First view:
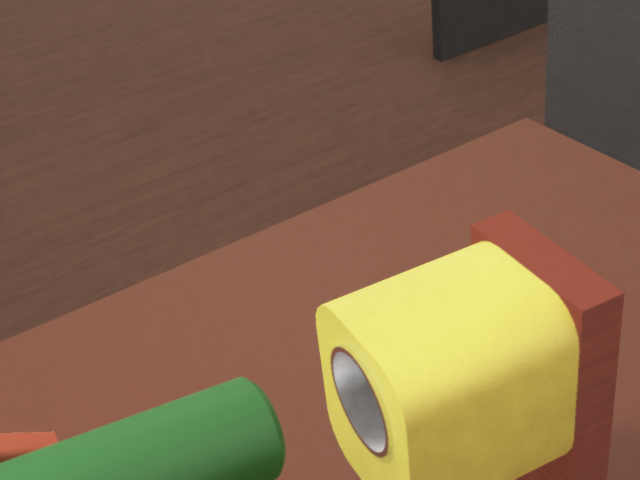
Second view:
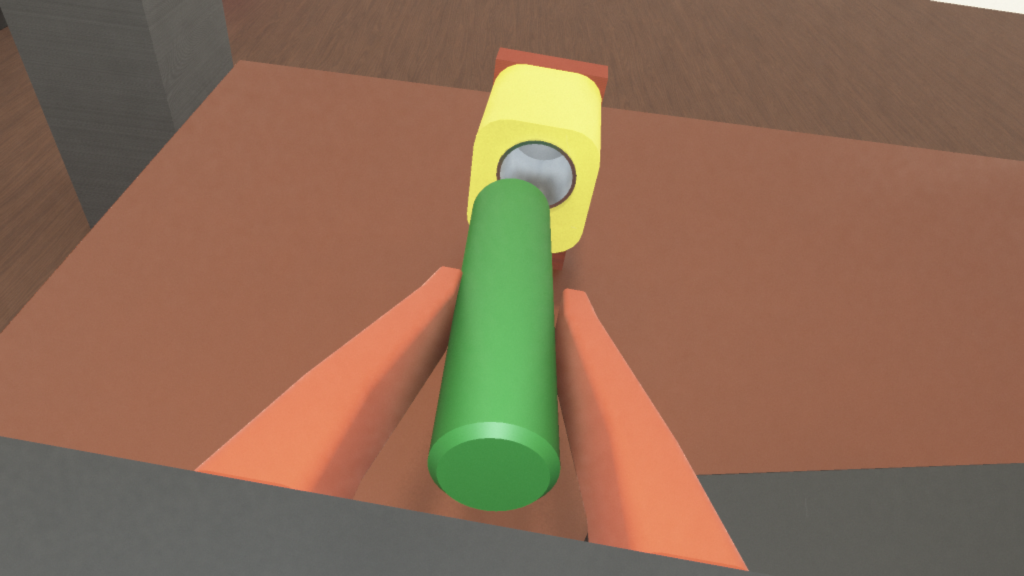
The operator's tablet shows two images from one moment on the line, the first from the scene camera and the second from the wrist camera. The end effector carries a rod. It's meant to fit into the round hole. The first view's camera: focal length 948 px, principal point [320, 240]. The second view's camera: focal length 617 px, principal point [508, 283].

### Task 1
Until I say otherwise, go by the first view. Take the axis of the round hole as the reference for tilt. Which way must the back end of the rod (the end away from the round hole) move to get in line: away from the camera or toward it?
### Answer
Away from the camera
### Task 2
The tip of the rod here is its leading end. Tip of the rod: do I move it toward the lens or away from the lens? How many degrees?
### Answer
Toward the lens, 8°
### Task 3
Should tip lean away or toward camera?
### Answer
toward
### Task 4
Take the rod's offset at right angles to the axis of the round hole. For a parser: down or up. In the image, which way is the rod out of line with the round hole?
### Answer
up
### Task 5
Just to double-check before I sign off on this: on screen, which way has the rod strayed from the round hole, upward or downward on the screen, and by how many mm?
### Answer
Upward, 4 mm
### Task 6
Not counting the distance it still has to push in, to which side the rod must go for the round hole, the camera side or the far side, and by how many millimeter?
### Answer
To the camera side, 5 mm.
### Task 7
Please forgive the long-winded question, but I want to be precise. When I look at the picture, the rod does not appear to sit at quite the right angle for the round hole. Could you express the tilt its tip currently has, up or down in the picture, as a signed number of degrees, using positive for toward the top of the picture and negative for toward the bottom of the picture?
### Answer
-2°
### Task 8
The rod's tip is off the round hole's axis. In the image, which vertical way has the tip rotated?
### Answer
Down
